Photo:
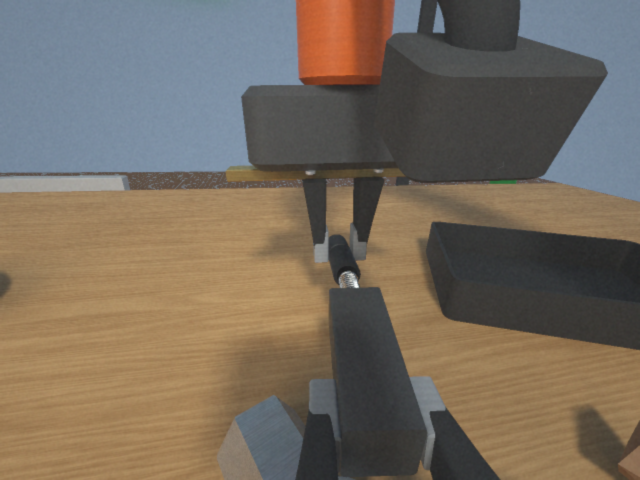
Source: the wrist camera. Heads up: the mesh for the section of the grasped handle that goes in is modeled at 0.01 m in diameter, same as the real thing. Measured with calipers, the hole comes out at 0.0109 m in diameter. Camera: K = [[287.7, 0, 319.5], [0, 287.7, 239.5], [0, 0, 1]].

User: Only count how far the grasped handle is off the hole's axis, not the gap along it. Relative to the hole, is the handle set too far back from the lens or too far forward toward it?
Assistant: Too far back from the lens, 2 mm.
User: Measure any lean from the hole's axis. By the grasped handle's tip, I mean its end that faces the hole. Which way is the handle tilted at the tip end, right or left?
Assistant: Right
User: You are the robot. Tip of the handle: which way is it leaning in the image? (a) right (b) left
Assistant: a
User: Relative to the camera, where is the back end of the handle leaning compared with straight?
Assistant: Away from the camera
